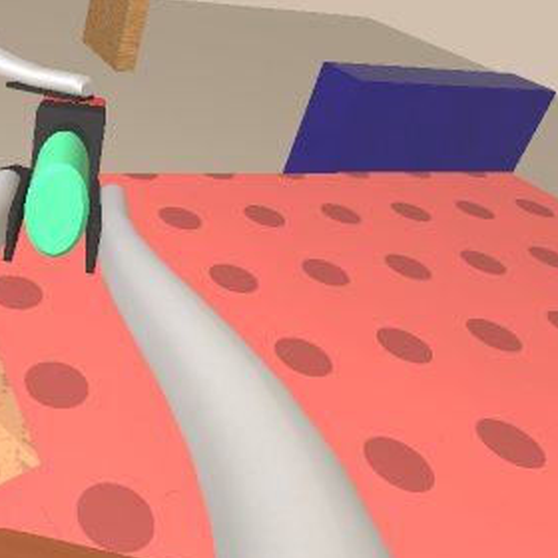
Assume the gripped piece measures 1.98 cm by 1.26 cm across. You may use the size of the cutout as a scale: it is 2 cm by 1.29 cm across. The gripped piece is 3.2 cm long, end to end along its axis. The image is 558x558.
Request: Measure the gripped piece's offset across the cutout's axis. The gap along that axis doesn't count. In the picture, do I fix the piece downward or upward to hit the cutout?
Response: Fix it downward in the picture.
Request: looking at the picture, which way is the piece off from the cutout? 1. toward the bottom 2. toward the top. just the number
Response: 2
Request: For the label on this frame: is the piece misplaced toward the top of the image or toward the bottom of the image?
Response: Top
